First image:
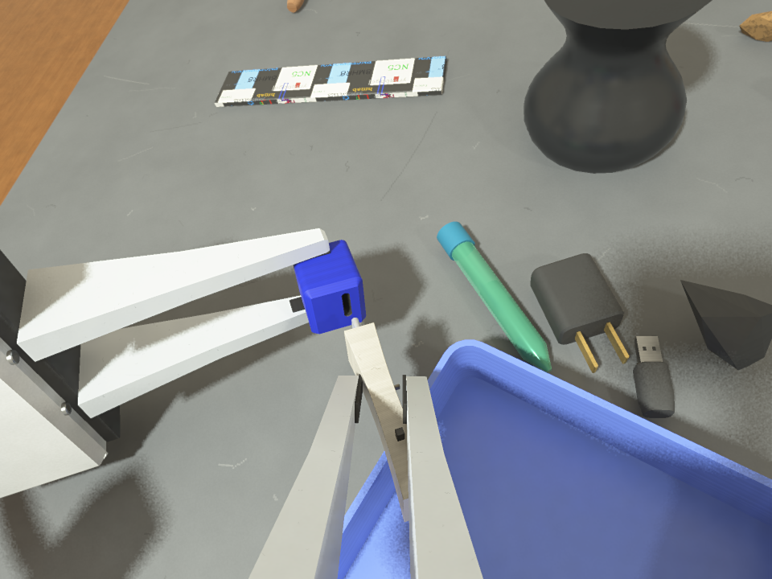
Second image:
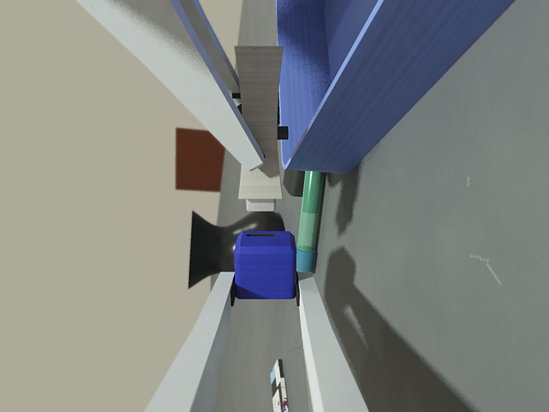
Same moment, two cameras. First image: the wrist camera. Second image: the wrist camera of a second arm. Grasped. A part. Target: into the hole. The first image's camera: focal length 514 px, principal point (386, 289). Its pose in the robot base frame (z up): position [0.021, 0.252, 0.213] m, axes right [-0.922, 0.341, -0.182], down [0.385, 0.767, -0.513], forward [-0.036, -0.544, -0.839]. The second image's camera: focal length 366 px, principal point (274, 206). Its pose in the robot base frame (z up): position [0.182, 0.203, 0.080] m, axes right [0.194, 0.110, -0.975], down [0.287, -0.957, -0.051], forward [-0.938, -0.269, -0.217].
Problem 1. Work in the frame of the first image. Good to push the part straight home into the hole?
Yes. It's lined up and straight, so guide it straight in.
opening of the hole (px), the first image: (346, 305)
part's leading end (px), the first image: (355, 328)
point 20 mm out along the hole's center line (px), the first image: (362, 345)
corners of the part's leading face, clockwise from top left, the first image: (351, 318), (357, 317), (359, 337), (354, 338)
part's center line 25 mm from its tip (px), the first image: (376, 384)
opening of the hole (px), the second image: (261, 235)
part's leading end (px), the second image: (261, 210)
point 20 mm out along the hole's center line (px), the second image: (261, 192)
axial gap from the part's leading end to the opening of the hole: 12 mm
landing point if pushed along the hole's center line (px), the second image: (261, 235)
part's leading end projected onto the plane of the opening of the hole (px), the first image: (347, 304)
